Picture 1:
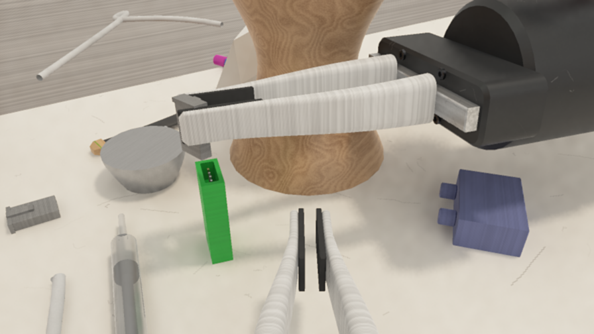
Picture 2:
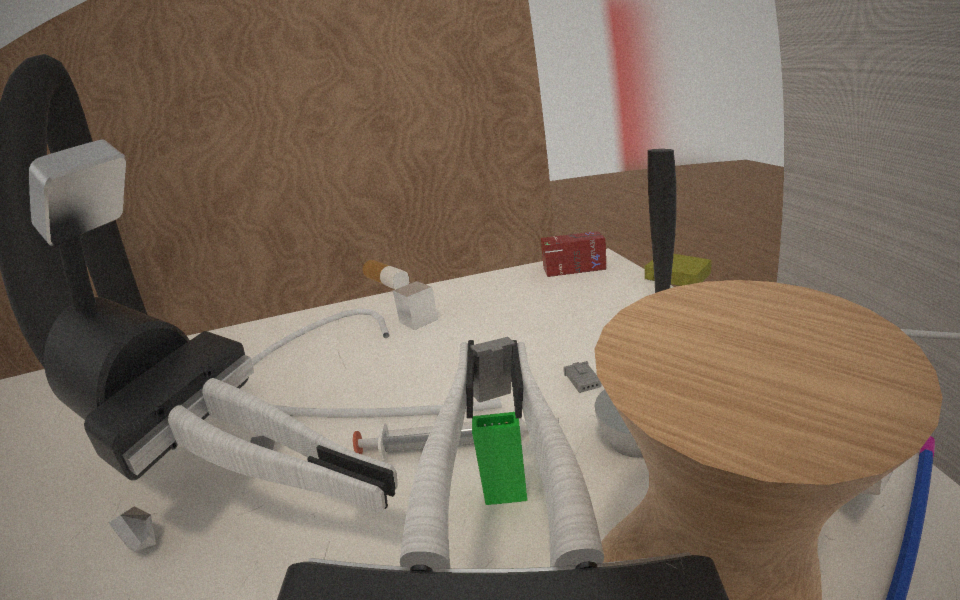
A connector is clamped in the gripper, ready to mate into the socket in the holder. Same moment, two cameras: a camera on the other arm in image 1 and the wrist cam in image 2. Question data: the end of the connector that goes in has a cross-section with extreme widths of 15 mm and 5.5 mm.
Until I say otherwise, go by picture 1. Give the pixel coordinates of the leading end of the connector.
(196, 153)
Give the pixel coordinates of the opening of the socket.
(209, 171)
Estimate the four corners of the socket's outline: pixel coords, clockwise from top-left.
(199, 163), (213, 161), (219, 180), (205, 183)
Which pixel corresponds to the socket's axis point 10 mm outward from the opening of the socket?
(206, 152)
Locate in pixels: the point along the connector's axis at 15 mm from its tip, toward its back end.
(192, 120)
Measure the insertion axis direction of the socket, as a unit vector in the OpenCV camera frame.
[0.00, 0.82, 0.57]
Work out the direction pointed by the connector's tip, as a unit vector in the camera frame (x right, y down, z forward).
[0.04, 0.89, 0.46]
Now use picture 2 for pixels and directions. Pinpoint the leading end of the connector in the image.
(492, 395)
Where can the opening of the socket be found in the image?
(495, 420)
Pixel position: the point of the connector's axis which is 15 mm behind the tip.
(492, 363)
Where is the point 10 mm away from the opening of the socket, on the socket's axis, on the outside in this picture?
(492, 401)
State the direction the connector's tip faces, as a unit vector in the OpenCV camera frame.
[0.00, 0.92, 0.40]
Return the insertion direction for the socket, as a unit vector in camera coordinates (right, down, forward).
[0.13, 0.91, 0.39]
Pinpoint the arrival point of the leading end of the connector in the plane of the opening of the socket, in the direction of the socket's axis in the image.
(495, 414)
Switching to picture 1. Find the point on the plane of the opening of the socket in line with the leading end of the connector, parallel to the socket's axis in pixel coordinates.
(199, 173)
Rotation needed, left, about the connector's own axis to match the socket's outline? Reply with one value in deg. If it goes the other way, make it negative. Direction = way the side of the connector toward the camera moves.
27
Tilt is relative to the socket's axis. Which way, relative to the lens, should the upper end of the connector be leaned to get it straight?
Toward the lens
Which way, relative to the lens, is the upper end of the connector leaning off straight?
Away from the lens
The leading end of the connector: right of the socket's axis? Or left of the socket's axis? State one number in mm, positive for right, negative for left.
-4.1
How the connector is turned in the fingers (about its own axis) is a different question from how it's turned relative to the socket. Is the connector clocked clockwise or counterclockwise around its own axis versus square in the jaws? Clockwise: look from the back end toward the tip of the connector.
Counterclockwise
